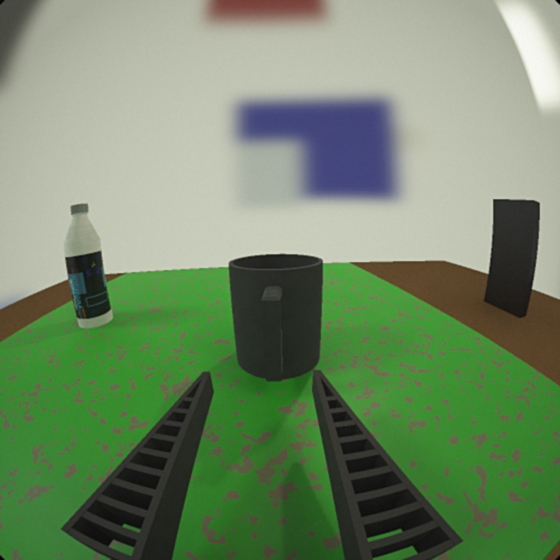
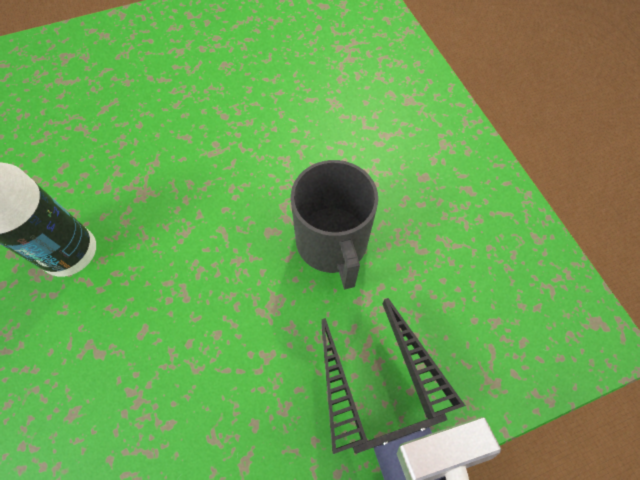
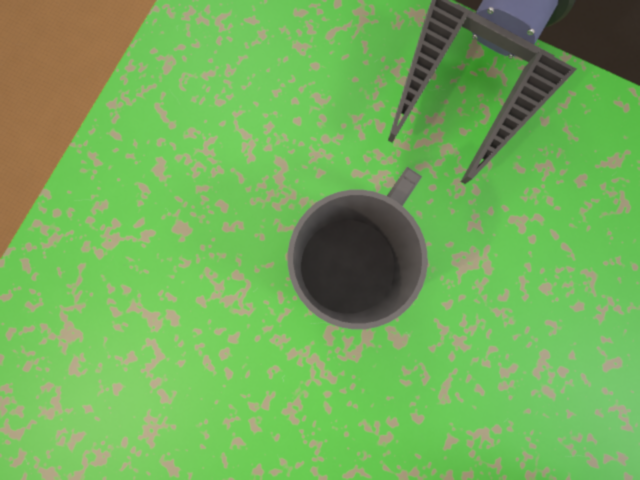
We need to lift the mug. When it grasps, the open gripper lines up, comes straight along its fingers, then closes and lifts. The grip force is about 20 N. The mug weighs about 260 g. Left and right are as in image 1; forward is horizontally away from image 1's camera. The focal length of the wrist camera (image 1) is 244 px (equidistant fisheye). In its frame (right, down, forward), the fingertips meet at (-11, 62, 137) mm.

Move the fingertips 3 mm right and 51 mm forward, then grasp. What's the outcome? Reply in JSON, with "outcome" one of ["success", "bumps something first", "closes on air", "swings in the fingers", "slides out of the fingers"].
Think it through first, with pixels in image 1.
Open fingertips: (230, 343) and (308, 341)
Their height above the table: 42 mm
Way in: clear.
The fingers overlap it by 22 mm from their tips.
Width at the pads: 11 mm
Once gripped, the pads press on it head-on.
Weight: about 260 g
Center of mass: (276, 320)
The pads can hold that.
Answer: {"outcome": "success"}

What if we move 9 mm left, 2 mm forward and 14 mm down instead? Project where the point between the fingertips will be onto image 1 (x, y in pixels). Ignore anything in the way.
(249, 397)

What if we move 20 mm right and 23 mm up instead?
(294, 350)

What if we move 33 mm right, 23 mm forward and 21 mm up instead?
(312, 333)

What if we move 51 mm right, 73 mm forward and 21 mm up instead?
(327, 306)

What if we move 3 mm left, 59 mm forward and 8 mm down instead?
(263, 346)

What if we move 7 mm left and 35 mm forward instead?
(255, 353)

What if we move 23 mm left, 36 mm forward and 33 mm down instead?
(237, 386)
